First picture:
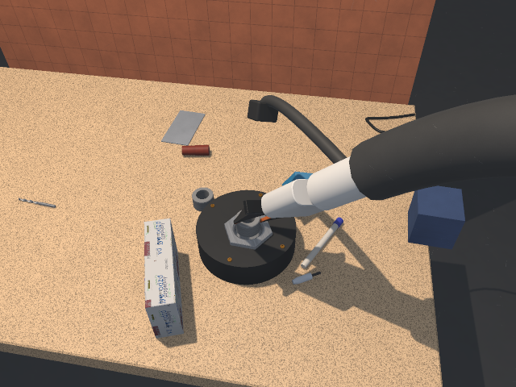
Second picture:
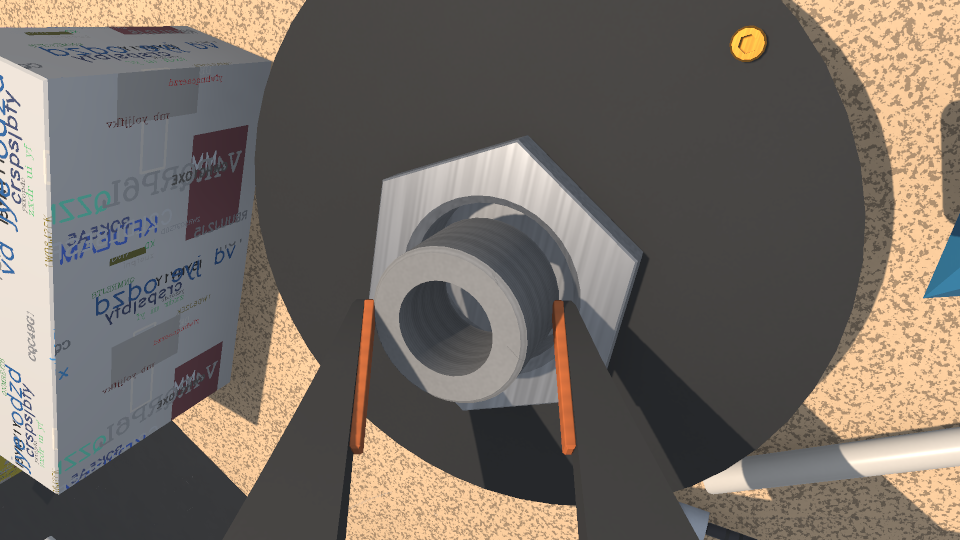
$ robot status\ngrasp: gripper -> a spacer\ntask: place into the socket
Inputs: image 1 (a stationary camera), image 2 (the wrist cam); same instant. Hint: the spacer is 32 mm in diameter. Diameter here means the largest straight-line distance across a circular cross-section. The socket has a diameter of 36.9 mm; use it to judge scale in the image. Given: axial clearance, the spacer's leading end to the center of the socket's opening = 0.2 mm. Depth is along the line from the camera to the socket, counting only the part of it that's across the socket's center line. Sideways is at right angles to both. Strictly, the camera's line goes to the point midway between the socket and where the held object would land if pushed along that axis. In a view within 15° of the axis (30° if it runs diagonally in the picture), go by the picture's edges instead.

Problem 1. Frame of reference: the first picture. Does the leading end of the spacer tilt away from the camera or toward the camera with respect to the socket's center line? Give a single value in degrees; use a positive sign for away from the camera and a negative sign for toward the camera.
0
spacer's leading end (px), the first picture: (248, 227)
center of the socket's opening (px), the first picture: (248, 227)
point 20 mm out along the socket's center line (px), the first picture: (247, 217)
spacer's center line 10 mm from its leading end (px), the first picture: (247, 222)
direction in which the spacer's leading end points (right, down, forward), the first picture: [0.00, 0.70, 0.72]
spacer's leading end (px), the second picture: (486, 290)
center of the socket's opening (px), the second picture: (487, 289)
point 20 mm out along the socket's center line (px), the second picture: (446, 327)
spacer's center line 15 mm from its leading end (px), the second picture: (457, 317)
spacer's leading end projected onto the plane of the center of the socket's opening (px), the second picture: (487, 290)
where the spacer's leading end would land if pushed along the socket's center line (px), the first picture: (248, 227)
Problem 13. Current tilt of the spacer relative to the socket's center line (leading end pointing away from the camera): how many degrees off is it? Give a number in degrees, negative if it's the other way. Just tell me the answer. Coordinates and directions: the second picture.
0
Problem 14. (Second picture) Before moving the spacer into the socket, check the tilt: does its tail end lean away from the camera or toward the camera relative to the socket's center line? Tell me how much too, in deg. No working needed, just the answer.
0°
